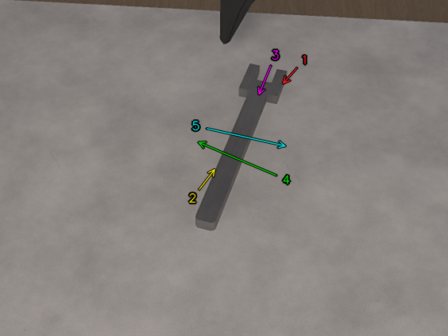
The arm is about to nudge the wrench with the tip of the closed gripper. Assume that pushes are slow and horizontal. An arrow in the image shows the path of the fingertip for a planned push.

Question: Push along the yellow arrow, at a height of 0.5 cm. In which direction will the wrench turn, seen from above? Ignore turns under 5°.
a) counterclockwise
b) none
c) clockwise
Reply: b
